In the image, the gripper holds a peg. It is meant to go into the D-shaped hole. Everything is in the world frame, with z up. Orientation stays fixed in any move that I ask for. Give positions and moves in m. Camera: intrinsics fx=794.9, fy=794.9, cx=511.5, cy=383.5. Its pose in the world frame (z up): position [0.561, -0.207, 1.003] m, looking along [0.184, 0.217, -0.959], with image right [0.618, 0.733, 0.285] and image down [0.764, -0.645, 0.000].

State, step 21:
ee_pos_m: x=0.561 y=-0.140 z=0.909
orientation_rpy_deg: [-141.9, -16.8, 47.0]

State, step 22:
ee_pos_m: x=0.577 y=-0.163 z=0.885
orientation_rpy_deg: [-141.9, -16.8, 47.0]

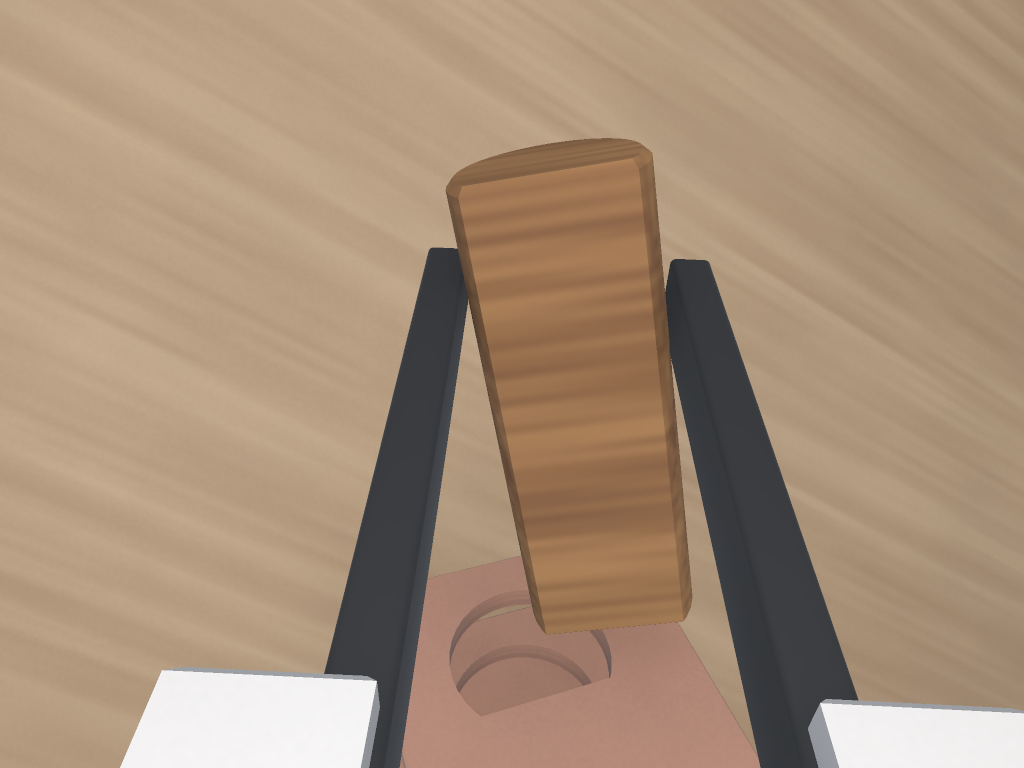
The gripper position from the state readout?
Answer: x=0.577 y=-0.163 z=0.885

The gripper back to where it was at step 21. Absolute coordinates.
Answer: x=0.561 y=-0.140 z=0.909

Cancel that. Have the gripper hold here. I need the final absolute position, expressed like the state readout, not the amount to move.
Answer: x=0.577 y=-0.163 z=0.885

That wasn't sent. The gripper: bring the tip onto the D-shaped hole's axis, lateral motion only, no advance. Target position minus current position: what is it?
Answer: x=-0.007 y=-0.014 z=0.001
